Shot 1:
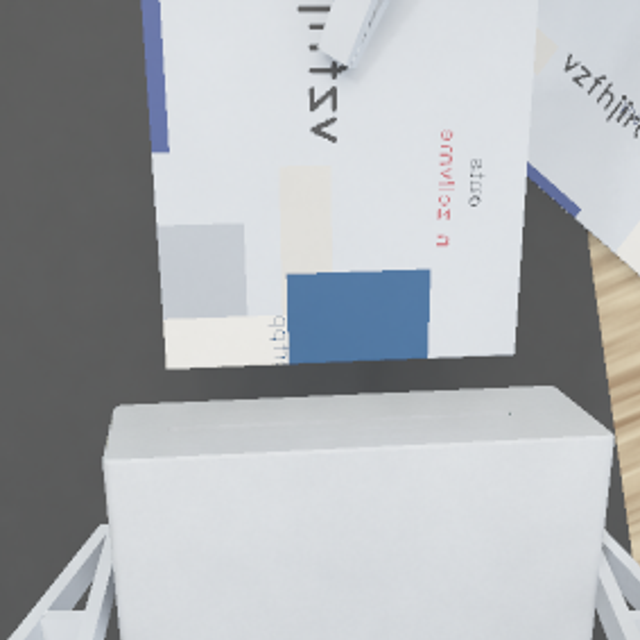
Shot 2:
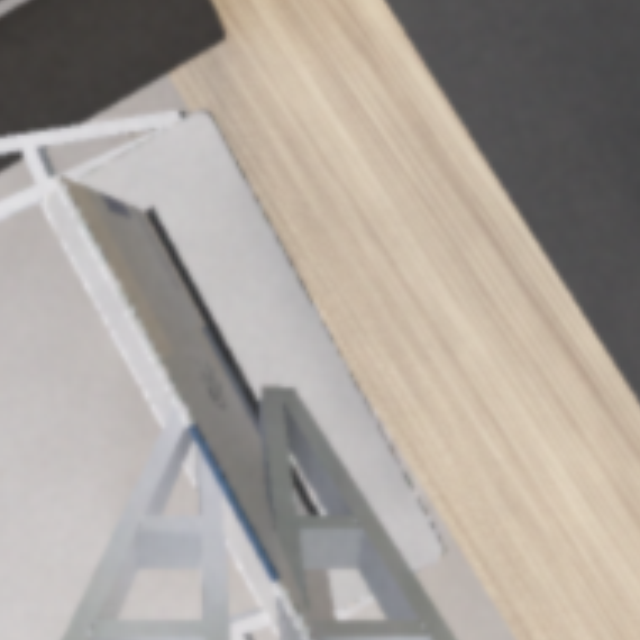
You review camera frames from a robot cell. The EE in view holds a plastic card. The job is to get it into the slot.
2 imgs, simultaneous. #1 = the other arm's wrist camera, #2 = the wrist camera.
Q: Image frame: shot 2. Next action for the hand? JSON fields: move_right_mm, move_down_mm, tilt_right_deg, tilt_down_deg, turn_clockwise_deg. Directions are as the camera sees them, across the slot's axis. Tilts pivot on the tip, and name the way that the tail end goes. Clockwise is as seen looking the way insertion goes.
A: {"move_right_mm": 0.3, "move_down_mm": -0.3, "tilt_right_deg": 0, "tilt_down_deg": 0, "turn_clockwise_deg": 0}
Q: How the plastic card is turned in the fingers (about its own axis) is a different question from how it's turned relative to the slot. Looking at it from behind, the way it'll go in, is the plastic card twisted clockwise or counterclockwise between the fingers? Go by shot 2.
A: counterclockwise
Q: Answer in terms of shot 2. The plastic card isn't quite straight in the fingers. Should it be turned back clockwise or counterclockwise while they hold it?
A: It should be turned back clockwise, 28.6 degrees.
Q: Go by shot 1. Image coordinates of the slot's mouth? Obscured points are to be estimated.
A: (341, 421)
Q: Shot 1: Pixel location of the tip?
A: (342, 361)
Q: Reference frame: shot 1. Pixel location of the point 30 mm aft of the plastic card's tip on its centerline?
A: (342, 153)
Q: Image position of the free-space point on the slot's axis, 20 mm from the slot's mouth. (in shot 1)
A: (341, 292)
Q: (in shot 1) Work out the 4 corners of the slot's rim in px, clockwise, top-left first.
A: (170, 427), (506, 411), (510, 414), (169, 431)
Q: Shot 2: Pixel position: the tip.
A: (230, 377)
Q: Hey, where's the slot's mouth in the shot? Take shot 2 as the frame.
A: (235, 370)
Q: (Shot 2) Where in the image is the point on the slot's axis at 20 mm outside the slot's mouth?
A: (230, 380)
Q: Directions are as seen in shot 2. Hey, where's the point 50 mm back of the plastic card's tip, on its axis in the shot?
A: (218, 409)
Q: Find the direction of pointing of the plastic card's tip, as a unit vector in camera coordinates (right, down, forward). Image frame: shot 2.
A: [0.07, -0.09, 0.99]
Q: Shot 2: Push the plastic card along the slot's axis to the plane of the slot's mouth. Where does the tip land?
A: (232, 372)
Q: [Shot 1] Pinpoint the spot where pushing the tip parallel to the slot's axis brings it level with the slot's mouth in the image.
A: (342, 421)
